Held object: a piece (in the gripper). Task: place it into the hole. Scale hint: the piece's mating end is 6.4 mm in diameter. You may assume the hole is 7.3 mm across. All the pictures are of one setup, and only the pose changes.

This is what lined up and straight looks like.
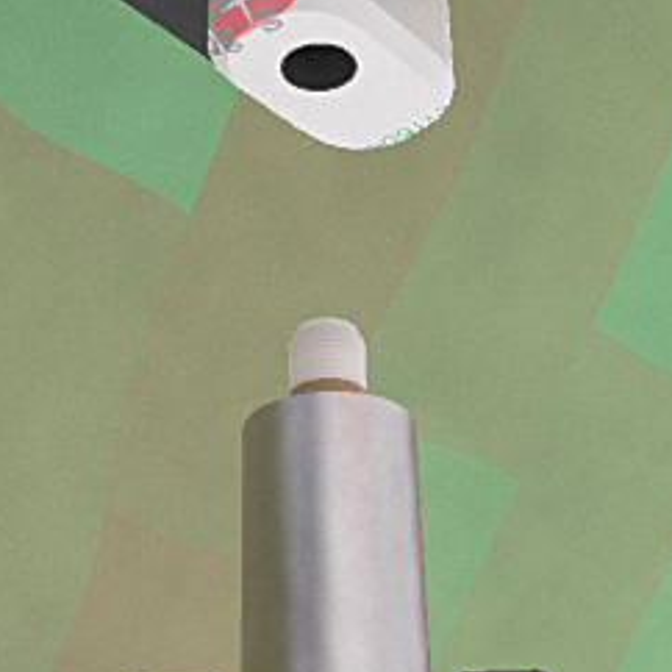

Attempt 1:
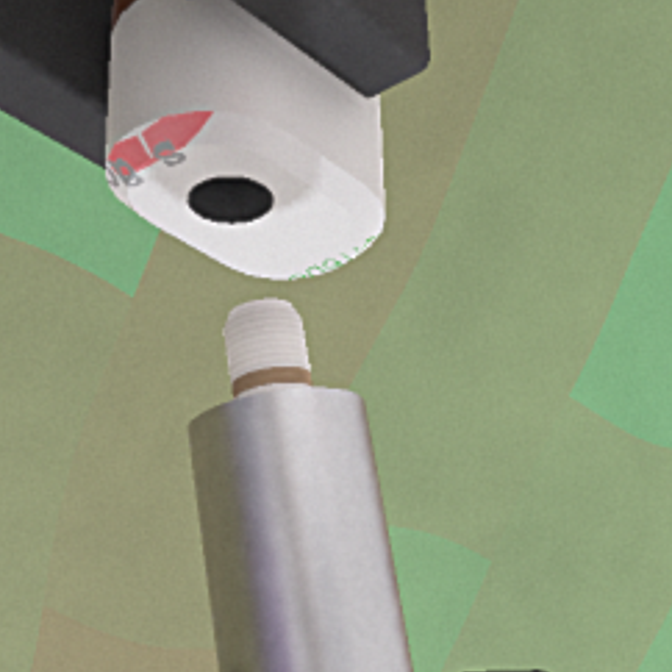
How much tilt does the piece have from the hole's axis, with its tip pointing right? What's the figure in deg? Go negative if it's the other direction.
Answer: -8

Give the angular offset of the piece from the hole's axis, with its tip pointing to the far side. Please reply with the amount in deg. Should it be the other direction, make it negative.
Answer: -9

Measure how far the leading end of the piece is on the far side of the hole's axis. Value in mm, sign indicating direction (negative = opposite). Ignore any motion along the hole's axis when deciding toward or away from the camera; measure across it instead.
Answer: 1.1

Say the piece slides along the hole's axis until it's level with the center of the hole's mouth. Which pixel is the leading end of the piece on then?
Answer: (260, 208)

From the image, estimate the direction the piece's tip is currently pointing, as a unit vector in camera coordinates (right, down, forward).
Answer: [-0.16, -0.94, 0.29]

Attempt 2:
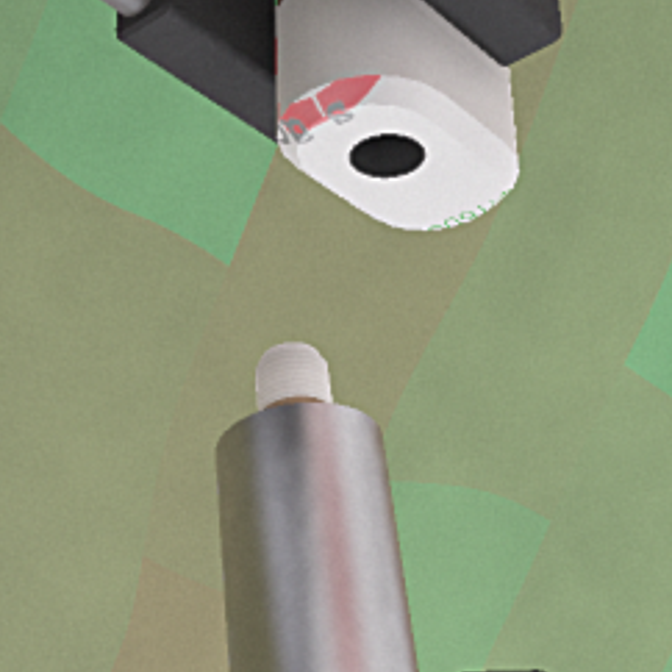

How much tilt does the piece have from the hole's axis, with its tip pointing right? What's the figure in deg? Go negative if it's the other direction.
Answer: -5

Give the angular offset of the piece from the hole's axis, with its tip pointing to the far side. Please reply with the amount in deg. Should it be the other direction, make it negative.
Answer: 7

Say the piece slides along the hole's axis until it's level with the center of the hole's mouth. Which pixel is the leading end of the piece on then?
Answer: (286, 159)

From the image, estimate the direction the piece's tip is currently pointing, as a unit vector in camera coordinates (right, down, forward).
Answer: [-0.11, -0.83, 0.54]

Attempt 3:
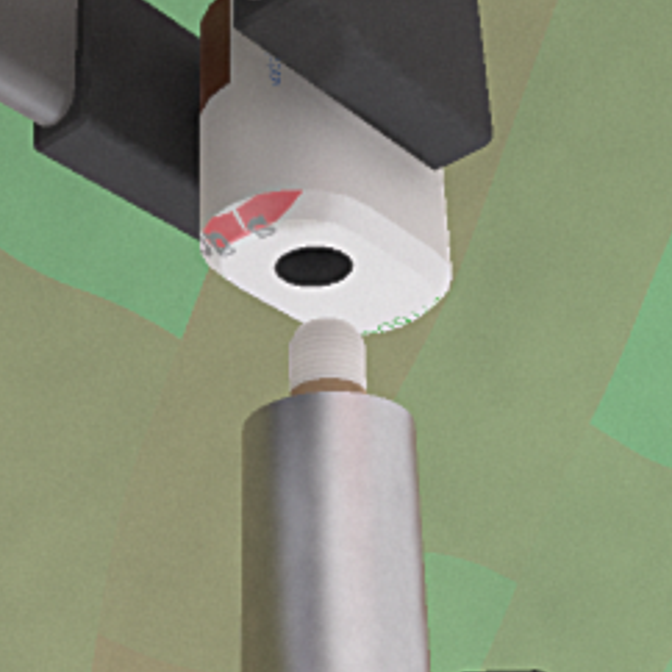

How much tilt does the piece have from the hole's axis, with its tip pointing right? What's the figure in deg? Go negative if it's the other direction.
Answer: 1

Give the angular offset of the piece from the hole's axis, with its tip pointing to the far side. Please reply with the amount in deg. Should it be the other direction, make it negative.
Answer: -1

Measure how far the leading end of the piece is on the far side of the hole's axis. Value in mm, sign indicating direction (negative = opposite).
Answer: -5.5

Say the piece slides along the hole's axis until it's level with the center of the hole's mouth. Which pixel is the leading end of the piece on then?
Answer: (322, 234)

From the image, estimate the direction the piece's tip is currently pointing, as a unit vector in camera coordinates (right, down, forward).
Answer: [-0.03, -0.90, 0.44]

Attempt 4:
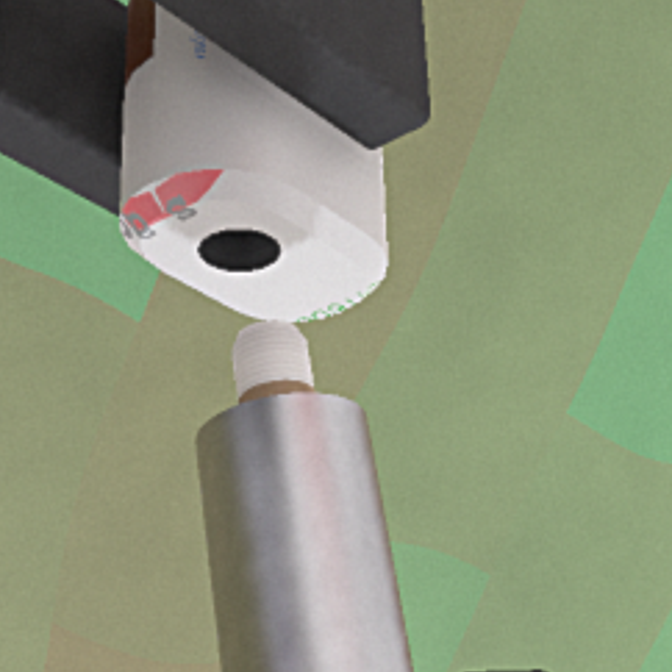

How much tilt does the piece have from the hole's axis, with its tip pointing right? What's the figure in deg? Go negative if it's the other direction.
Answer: -7

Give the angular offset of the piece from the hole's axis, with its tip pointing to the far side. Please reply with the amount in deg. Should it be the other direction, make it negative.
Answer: 0

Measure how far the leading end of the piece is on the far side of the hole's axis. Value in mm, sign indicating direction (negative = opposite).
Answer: 0.2

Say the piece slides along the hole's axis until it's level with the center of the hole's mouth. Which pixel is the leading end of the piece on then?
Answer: (266, 252)

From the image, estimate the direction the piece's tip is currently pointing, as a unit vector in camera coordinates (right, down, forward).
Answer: [-0.15, -0.89, 0.43]

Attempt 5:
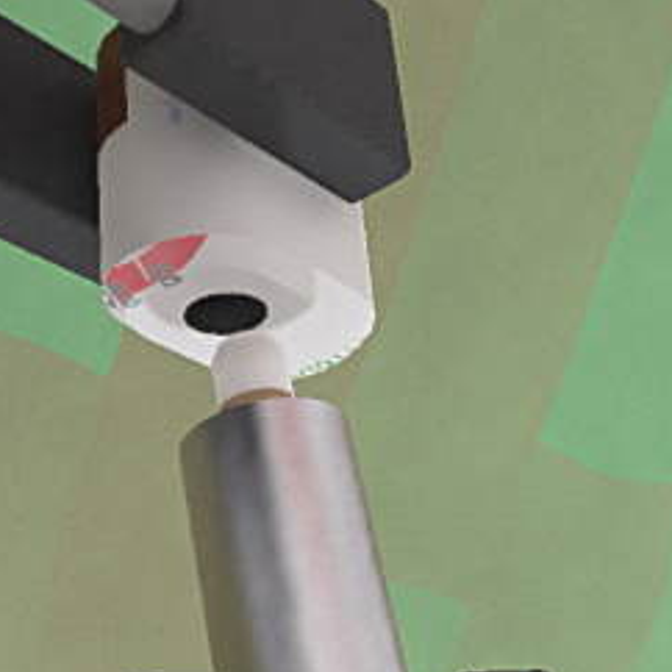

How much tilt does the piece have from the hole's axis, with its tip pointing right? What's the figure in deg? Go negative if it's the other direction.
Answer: -6

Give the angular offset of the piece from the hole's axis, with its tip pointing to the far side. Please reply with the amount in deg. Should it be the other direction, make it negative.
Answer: 1

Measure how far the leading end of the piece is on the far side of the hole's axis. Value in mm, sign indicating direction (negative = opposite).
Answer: 1.7

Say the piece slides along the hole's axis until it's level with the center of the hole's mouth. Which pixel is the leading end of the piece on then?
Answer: (243, 322)

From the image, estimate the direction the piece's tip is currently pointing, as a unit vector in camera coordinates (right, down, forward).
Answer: [-0.20, -0.86, 0.46]

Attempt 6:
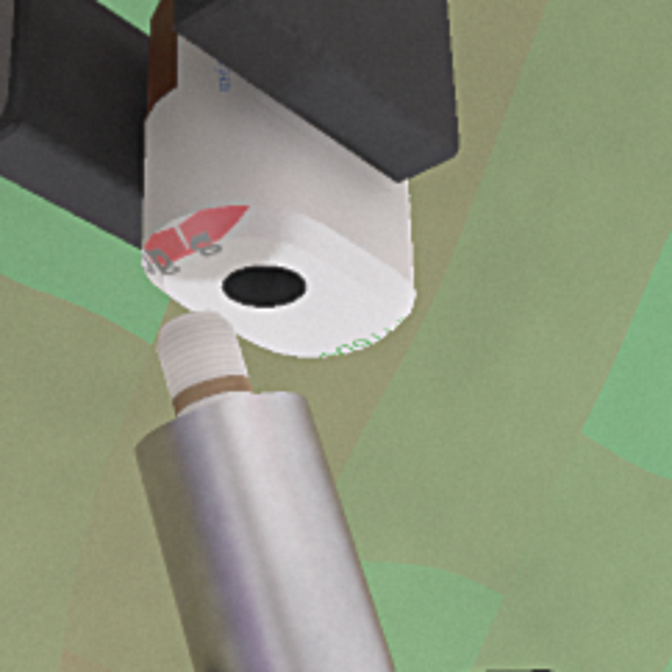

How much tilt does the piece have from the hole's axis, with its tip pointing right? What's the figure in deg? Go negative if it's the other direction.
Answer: -16

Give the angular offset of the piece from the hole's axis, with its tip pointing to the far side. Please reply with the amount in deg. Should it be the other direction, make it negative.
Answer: -9

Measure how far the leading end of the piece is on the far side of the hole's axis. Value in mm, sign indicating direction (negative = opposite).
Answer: -3.7

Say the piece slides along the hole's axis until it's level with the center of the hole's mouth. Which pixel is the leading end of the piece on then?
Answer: (191, 263)

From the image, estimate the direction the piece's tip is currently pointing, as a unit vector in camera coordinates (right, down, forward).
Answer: [-0.30, -0.92, 0.27]

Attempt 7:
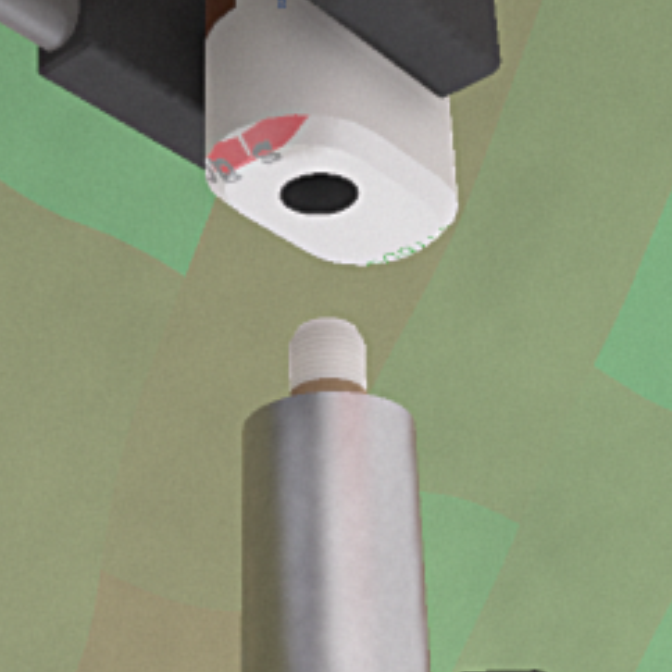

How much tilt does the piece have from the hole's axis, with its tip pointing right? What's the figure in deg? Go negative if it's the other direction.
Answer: 0

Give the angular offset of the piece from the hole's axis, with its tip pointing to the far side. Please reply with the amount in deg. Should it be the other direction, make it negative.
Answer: 1

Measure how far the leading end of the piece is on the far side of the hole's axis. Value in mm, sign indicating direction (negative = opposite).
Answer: -2.3

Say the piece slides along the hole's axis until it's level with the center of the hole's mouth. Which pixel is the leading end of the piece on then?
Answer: (321, 180)

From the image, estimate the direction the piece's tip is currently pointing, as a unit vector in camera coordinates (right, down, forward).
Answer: [-0.03, -0.90, 0.44]
